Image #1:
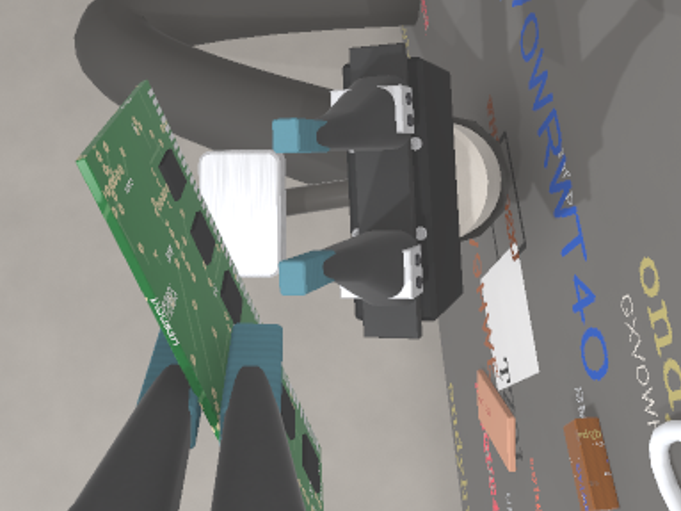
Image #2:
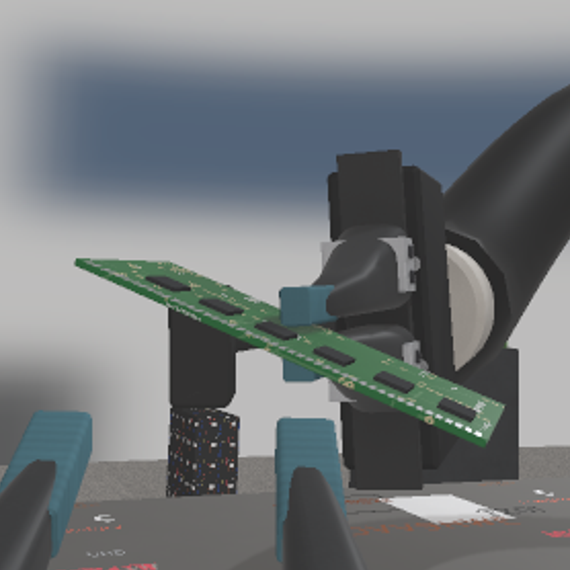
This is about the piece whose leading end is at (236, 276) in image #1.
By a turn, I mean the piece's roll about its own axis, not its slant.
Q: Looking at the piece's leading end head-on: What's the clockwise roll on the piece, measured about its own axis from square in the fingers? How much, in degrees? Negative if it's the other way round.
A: 25
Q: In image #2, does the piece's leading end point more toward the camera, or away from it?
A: Toward
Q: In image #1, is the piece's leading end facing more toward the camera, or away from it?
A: Away
